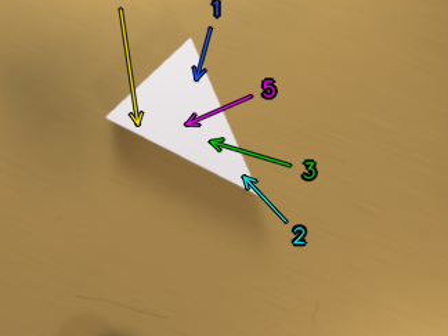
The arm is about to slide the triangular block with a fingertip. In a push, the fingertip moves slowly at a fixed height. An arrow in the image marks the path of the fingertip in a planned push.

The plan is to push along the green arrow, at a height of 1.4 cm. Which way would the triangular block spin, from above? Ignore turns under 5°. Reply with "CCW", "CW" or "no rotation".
CW
